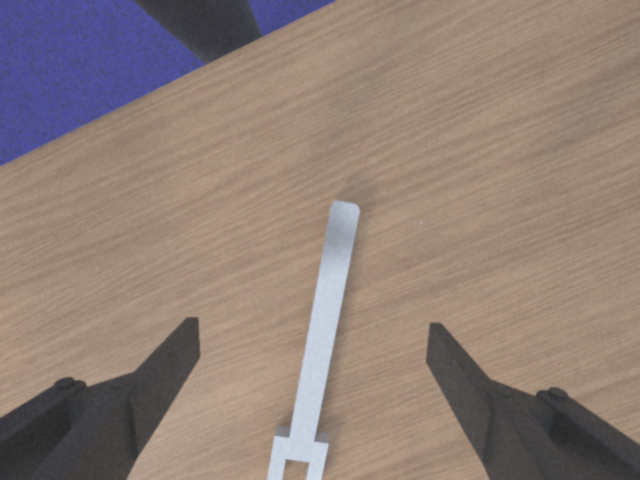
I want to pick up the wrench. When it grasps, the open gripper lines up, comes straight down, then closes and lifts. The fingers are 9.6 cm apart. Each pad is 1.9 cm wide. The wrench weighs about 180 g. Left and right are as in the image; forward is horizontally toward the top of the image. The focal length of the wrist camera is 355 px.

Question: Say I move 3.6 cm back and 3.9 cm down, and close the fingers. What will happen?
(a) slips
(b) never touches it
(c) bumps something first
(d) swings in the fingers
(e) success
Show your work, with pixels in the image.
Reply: Open fingertips: (226, 363) and (401, 367)
Their height above the table: 0.6 cm
Way in: clear.
The fingers overlap it by 0.3 cm from their tips.
Width at the pads: 1.6 cm
Once gripped, the pads press on it head-on.
Weight: about 180 g
Center of mass: (314, 366), 0.2 cm horizontally from the middle of where it's gripped
The pads can hold that.
Answer: e

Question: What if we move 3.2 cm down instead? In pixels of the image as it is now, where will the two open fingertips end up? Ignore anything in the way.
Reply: (220, 307) and (408, 311)

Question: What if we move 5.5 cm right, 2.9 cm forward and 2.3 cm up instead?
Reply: (332, 290) and (613, 297)
